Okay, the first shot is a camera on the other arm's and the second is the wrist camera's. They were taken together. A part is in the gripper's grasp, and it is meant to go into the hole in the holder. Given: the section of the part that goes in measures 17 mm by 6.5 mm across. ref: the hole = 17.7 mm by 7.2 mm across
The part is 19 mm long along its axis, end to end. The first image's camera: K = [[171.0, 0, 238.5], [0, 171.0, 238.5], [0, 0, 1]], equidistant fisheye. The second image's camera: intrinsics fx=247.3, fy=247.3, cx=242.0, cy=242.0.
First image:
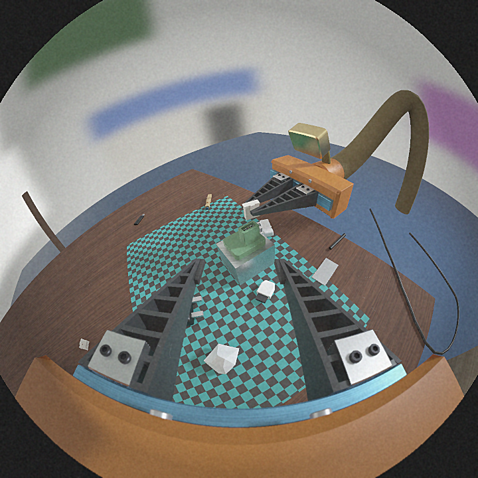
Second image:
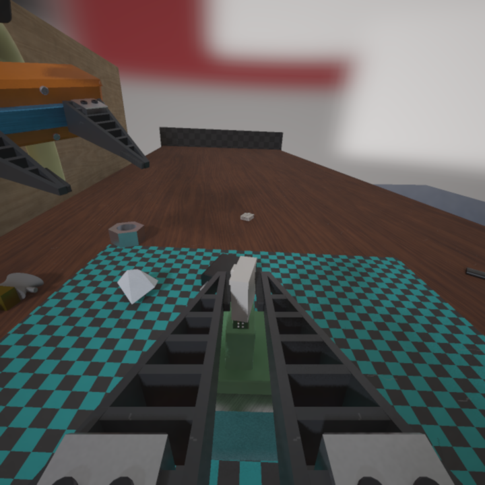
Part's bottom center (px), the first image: [252, 216]
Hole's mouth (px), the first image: [248, 226]
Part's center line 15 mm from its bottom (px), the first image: [251, 206]
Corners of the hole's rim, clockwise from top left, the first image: [240, 228], [252, 222], [256, 224], [244, 231]
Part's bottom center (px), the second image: [244, 307]
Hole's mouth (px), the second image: [240, 314]
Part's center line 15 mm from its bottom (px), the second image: [244, 277]
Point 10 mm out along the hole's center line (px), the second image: [241, 297]
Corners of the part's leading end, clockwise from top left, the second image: [240, 294], [254, 296], [247, 323], [231, 320]
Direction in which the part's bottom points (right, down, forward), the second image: [0.00, 0.90, 0.43]
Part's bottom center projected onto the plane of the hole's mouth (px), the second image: [242, 326]
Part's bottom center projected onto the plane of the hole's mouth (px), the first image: [252, 223]
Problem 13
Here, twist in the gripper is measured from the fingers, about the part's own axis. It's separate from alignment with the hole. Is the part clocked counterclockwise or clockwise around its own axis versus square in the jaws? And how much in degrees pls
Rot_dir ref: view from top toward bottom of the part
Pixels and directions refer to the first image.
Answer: Clockwise, 12.3°
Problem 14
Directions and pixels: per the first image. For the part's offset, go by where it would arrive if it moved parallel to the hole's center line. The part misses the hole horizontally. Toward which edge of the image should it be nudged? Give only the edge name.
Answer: left
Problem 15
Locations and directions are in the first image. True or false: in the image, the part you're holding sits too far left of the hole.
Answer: False
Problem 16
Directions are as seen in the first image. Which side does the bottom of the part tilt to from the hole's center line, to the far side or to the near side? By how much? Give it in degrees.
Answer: Far side, 2.1°
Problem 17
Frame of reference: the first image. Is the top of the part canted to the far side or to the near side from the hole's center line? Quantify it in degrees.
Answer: Near side, 2.1°
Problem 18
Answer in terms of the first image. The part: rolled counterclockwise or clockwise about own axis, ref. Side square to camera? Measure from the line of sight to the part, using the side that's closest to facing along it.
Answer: Counterclockwise
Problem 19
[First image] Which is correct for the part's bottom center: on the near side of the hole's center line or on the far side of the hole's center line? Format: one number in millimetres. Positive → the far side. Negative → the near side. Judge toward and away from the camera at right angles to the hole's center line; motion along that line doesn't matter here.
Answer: 4.6
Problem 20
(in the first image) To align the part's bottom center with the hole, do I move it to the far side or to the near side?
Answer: Near side
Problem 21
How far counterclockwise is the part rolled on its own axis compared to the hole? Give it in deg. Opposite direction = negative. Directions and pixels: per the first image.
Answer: -12.3
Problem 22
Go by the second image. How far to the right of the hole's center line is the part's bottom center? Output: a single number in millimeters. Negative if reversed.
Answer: 1.2
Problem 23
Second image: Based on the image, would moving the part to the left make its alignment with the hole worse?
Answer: No
